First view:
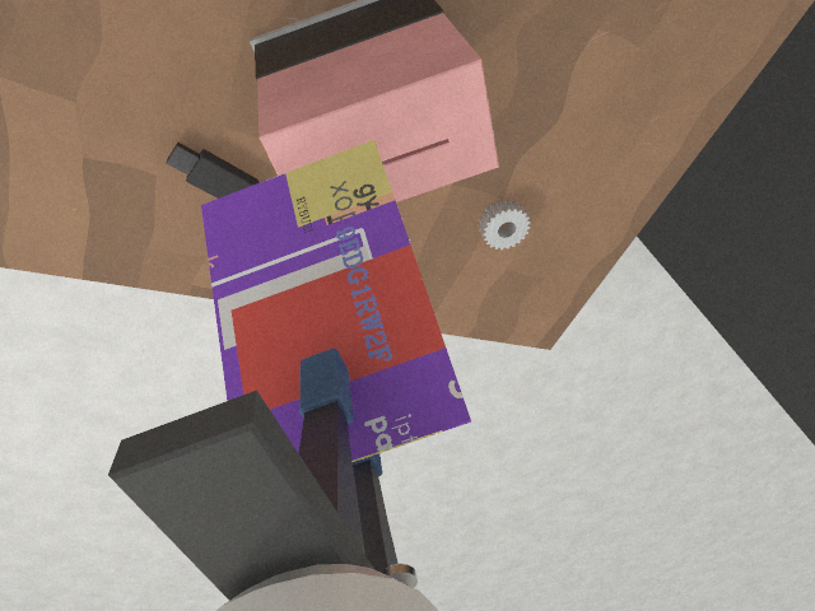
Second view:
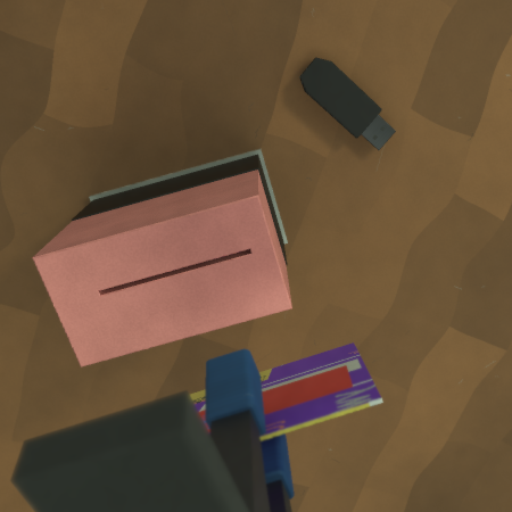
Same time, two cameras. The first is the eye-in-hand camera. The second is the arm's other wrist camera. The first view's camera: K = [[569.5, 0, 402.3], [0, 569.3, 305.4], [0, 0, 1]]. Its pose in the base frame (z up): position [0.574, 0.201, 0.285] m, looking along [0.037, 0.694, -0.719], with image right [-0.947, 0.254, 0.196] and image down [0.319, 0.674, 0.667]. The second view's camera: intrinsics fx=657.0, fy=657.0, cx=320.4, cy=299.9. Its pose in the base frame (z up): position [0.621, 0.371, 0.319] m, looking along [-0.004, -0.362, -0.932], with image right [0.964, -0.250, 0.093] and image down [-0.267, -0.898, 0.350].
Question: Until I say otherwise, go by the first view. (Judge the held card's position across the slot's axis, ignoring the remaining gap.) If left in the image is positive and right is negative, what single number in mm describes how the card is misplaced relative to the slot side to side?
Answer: +29.4 mm

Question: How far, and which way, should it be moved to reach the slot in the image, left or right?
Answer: 29.4 mm right

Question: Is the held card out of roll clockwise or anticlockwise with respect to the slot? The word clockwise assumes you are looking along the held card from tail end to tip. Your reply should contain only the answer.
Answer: Anticlockwise

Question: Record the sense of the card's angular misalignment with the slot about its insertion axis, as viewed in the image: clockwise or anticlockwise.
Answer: anticlockwise

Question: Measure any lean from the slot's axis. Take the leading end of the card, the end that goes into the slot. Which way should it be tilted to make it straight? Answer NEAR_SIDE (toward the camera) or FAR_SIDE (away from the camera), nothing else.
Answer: FAR_SIDE

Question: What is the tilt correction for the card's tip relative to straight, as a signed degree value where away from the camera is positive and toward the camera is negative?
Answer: +18°

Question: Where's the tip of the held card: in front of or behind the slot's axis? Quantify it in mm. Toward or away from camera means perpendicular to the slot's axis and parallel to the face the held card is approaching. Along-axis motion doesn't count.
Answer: 24.8 mm in front

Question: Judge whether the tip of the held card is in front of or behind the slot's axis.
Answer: In front

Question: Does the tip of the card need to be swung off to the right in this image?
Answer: Yes.

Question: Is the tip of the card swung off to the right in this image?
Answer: No.

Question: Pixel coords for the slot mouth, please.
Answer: (378, 165)

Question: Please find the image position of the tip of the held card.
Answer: (287, 173)

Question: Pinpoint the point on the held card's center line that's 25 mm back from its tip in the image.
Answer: (303, 241)

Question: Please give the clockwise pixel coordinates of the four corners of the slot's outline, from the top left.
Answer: (309, 187), (446, 139), (447, 143), (311, 190)

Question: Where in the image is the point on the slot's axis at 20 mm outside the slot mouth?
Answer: (388, 193)

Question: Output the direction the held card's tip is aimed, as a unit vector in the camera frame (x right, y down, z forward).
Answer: [-0.27, -0.84, 0.47]

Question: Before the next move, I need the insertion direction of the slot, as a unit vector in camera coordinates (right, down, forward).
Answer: [-0.20, -0.67, 0.72]

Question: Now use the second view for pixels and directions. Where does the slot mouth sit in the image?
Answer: (174, 272)

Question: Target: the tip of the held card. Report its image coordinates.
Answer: (271, 369)

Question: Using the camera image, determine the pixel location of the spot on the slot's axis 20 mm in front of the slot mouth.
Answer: (167, 292)

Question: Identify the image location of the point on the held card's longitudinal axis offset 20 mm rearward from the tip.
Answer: (266, 381)

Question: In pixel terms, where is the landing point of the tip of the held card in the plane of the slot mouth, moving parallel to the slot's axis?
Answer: (269, 325)

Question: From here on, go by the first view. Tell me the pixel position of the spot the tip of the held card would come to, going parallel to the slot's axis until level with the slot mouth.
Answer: (281, 118)

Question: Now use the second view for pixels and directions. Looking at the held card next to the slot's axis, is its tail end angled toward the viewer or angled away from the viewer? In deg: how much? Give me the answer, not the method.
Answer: 17° toward

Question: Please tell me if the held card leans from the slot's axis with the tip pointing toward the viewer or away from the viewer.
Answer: Away

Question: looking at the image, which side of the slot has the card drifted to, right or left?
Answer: right
